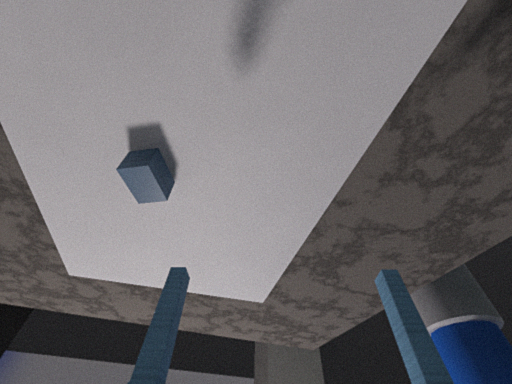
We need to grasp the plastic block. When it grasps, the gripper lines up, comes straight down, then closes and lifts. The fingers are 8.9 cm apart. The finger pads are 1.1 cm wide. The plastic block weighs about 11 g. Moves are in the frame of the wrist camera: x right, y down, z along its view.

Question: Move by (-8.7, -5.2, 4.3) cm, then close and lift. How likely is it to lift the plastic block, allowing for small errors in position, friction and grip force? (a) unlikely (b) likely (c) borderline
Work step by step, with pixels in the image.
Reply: Open fingertips: (72, 170) and (208, 171)
Their height above the table: 1.3 cm
Way in: clear.
The fingers overlap it by 0.7 cm from their tips.
Width at the pads: 2.1 cm
Once gripped, the pads press on it about 5° from head-on.
Weight: about 11 g
Center of mass: (148, 176), 0.7 cm horizontally from the middle of where it's gripped
The pads can hold that.
Answer: b

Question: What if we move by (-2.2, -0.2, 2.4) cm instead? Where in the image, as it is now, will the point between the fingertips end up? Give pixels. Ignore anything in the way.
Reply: (239, 257)

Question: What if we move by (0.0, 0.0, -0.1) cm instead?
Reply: (282, 275)
